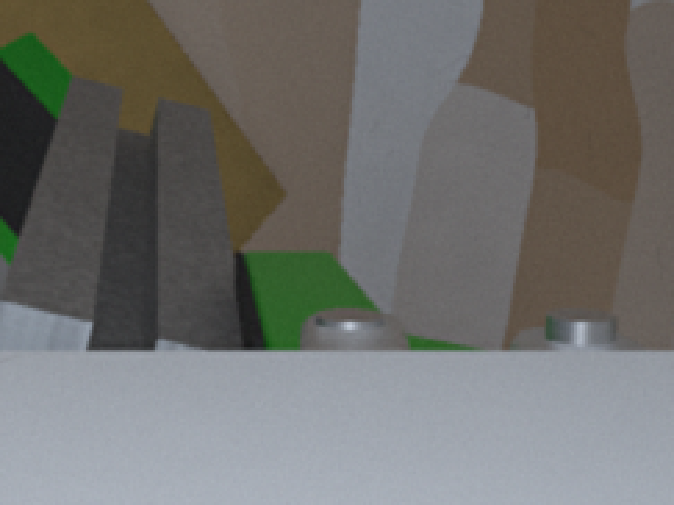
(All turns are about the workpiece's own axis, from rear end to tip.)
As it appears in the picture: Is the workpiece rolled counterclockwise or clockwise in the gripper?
Clockwise
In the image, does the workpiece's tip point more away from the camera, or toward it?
Away
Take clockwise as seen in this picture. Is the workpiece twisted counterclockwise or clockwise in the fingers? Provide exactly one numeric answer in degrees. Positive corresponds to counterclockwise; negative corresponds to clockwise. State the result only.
-14
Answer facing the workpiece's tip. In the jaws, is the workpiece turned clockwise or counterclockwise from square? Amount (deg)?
Counterclockwise, 14°
